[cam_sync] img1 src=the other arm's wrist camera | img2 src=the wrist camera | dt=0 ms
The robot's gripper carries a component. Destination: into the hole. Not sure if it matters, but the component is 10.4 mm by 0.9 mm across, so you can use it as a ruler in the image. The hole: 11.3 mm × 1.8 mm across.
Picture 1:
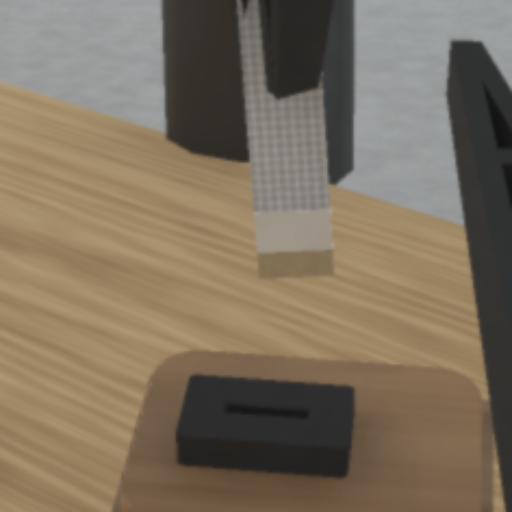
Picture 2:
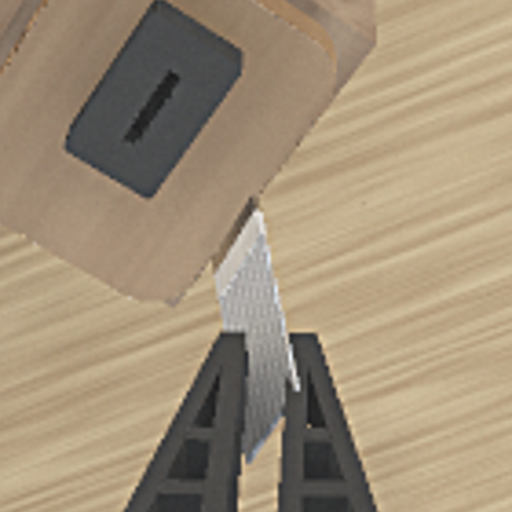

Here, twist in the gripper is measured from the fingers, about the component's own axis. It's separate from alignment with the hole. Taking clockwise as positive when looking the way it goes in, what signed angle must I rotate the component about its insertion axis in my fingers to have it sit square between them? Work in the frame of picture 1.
-31°
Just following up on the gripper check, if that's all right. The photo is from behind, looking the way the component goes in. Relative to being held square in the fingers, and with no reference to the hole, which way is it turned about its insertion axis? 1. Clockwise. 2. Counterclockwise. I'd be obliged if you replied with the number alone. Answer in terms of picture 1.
1
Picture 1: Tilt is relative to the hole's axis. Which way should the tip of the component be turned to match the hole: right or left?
Left
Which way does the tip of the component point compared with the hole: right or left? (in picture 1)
Right
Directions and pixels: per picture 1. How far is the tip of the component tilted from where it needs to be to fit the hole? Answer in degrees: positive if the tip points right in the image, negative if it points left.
+5°
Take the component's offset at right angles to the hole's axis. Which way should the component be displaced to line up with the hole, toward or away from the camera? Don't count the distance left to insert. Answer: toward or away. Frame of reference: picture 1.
toward
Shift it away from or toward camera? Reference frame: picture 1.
Toward
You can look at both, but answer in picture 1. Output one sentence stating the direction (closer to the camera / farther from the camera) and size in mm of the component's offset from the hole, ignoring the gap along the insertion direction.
The component is 14.6 mm farther from the camera.
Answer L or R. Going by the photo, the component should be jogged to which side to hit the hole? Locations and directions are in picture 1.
L
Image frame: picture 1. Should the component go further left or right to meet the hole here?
left
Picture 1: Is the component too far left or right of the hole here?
right
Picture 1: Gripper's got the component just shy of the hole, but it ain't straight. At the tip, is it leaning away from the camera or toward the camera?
Toward
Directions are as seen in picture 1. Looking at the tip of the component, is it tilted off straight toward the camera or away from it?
Toward
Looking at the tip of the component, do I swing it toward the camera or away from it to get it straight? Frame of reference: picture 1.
Away
